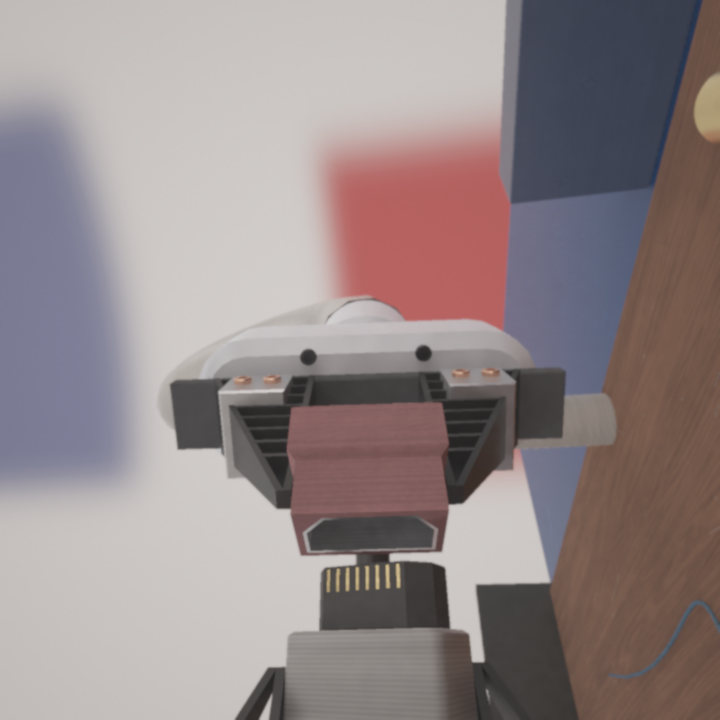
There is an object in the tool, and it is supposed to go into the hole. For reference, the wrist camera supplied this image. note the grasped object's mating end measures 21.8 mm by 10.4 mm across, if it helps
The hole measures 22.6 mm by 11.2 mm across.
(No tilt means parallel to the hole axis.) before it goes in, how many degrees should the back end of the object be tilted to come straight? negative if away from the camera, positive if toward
+16.9°

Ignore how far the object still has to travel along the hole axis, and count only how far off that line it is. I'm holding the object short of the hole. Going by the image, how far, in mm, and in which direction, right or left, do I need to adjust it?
0.8 mm, left

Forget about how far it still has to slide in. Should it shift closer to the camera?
Yes

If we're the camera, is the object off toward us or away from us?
away from us

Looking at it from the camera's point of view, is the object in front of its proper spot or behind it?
behind
